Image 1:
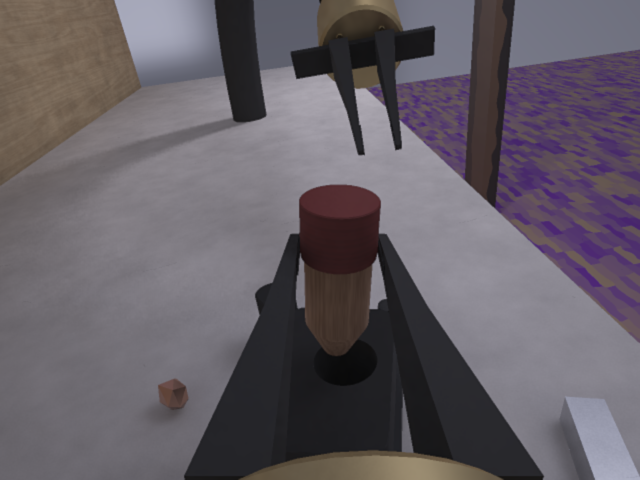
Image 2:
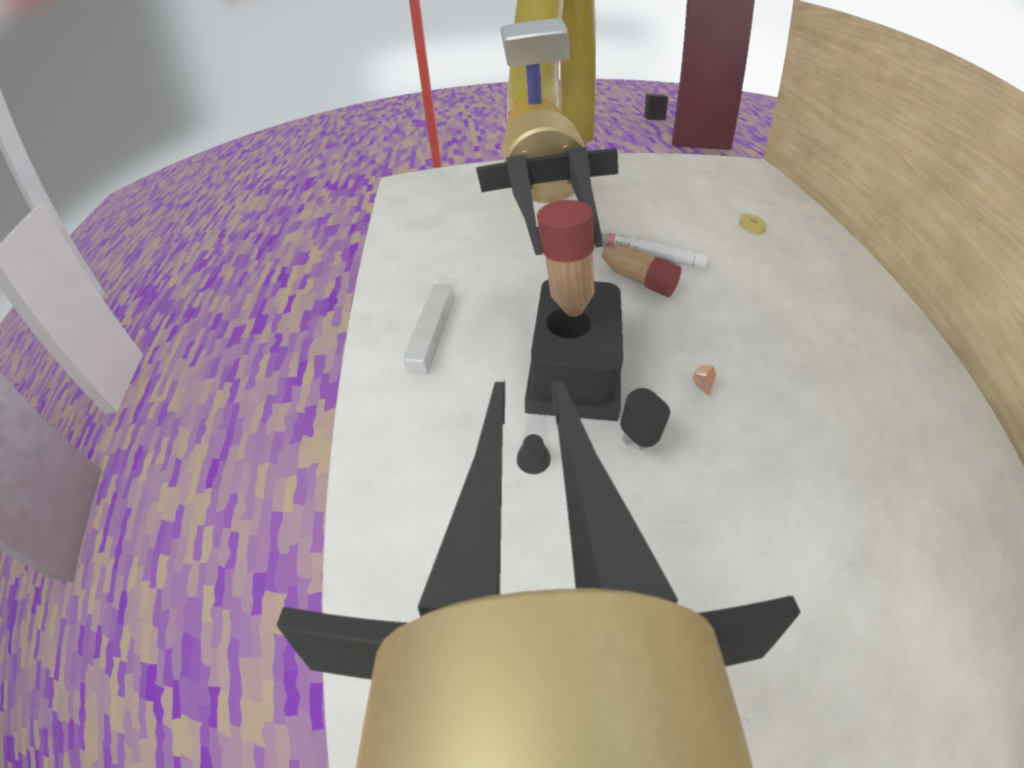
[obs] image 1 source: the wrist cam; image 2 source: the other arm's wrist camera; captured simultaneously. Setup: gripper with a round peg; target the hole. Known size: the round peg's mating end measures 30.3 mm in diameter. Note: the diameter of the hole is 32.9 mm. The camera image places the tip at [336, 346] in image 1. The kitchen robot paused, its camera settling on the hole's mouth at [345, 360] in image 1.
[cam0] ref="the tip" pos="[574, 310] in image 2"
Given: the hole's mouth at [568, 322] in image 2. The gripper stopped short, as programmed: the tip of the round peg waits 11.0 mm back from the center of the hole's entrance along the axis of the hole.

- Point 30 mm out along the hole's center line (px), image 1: [339, 315]
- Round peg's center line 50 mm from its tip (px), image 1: [338, 262]
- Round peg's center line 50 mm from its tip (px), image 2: [568, 253]
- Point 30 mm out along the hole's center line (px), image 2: [570, 290]
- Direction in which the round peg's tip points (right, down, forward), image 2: [0.17, 0.61, 0.78]
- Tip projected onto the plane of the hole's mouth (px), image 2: [573, 321]
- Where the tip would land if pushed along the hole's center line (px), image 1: [338, 362]
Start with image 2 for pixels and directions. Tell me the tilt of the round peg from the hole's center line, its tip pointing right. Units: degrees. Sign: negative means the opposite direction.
6
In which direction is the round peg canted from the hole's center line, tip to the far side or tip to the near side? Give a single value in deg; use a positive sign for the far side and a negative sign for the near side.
1
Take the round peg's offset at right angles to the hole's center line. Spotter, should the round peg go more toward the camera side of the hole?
Yes
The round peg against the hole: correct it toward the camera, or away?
toward the camera
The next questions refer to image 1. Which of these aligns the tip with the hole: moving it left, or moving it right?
Right
